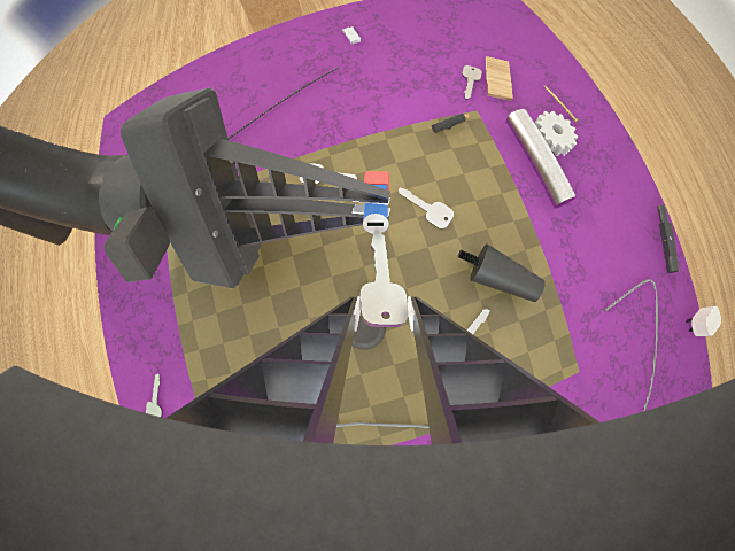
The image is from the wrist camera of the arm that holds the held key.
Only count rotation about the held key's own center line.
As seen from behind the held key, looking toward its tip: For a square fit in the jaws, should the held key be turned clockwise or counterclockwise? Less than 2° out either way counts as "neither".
Counterclockwise
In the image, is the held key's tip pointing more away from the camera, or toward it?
Away
